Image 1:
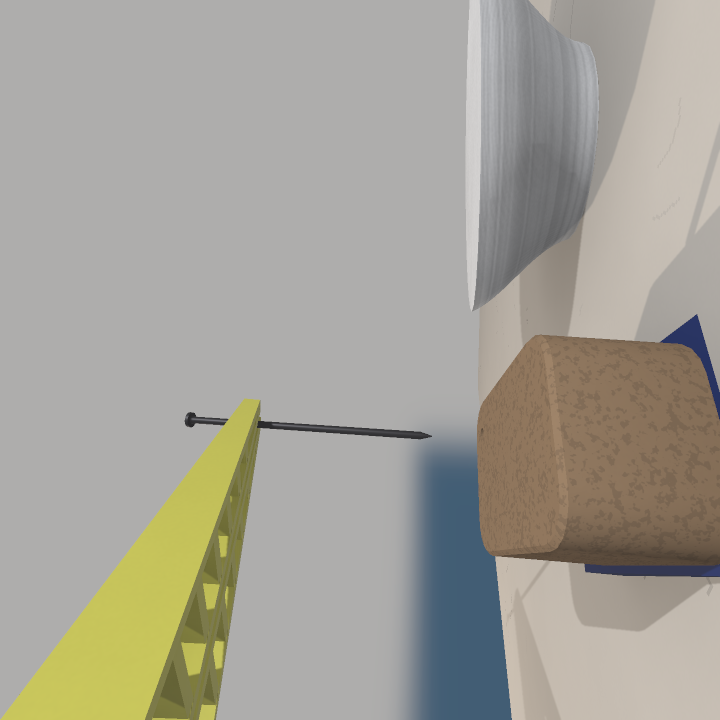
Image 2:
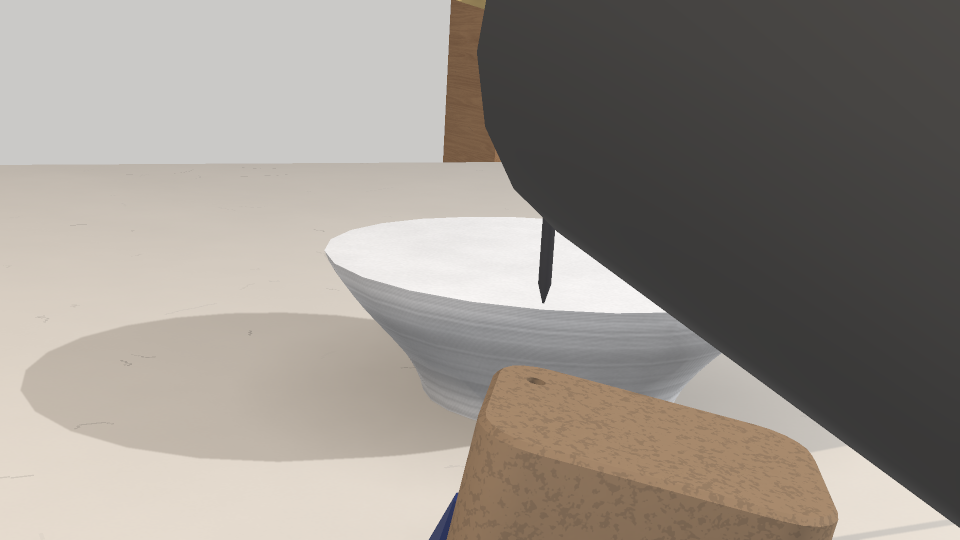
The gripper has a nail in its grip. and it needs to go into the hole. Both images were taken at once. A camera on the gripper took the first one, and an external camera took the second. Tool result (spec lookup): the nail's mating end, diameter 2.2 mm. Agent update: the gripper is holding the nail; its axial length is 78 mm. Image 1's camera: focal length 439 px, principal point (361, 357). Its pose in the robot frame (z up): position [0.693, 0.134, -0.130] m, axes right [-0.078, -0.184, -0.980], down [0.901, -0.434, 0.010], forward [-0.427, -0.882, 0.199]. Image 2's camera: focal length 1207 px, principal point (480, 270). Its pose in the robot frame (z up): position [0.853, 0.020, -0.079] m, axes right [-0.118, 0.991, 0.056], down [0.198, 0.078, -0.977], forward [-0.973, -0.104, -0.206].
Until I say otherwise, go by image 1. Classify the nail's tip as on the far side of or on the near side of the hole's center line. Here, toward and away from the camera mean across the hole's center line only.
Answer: far side
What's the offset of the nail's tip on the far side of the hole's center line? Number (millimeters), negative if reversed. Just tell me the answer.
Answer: +1.7
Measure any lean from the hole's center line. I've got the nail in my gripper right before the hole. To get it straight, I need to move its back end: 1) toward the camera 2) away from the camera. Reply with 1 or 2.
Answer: 1
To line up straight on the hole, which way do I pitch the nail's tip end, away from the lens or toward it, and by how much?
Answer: Away from the lens, 11°
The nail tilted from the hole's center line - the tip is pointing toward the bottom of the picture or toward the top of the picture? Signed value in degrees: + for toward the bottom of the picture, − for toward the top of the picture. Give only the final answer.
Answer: 0
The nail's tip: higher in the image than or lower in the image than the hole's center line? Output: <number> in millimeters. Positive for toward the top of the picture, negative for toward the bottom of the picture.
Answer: -1.6
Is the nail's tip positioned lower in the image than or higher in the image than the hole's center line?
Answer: lower
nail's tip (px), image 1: (432, 436)
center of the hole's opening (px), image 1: (482, 434)
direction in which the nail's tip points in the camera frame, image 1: [0.98, 0.03, -0.22]
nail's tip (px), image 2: (543, 303)
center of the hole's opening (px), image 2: (535, 381)
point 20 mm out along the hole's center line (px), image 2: (565, 269)
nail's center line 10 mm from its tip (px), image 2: (547, 243)
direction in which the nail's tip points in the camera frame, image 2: [-0.06, 0.98, 0.16]
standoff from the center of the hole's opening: 13.6 mm
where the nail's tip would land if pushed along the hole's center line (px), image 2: (523, 379)
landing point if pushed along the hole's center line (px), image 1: (480, 439)
